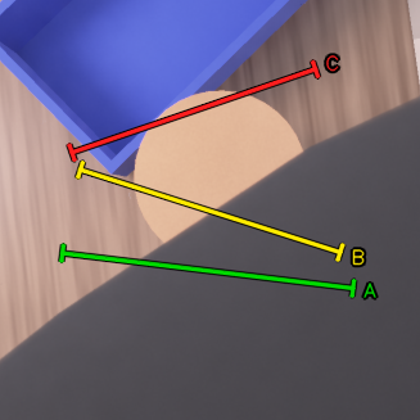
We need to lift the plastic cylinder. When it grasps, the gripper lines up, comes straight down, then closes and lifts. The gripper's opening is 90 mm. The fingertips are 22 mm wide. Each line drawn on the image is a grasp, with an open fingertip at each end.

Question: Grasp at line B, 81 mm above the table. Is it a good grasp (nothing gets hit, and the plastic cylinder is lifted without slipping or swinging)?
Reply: Yes
